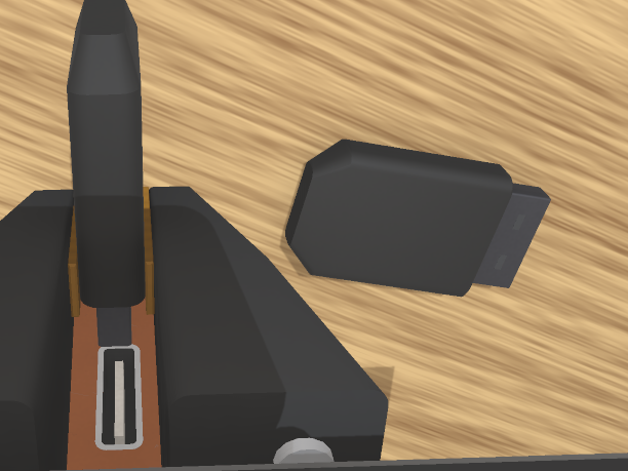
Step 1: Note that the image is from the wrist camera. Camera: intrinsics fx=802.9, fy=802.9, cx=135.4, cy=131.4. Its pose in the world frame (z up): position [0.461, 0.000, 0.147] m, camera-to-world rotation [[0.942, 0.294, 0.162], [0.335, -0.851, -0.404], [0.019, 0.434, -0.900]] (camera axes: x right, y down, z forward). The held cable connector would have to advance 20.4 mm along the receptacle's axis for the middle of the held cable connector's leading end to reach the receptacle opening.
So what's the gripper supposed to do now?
It's lined up and straight, so push it straight in.
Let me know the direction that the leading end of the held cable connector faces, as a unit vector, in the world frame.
[0.36, -0.93, 0.00]
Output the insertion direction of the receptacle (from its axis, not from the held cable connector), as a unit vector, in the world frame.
[0.36, -0.93, 0.00]
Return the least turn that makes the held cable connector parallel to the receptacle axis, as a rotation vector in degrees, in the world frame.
[0, 0, 0]
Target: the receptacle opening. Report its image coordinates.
[119, 393]
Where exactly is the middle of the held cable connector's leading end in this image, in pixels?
[115, 301]
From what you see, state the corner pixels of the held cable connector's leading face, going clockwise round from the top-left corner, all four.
[101, 261], [130, 261], [131, 347], [98, 348]
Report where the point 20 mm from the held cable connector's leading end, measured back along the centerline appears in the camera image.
[111, 197]
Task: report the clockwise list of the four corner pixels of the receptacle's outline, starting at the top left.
[103, 348], [134, 348], [136, 444], [101, 445]
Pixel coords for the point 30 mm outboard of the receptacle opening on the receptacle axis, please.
[113, 252]
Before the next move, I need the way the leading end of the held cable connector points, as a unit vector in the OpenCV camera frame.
[0.02, 0.90, 0.44]
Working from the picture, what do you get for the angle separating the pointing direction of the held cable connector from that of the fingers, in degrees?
90
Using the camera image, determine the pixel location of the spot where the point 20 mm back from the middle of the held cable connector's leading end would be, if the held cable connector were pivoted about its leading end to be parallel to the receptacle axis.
[111, 197]
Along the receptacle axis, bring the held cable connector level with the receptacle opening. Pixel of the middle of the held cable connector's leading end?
[119, 394]
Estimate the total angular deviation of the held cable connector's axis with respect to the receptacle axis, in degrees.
0
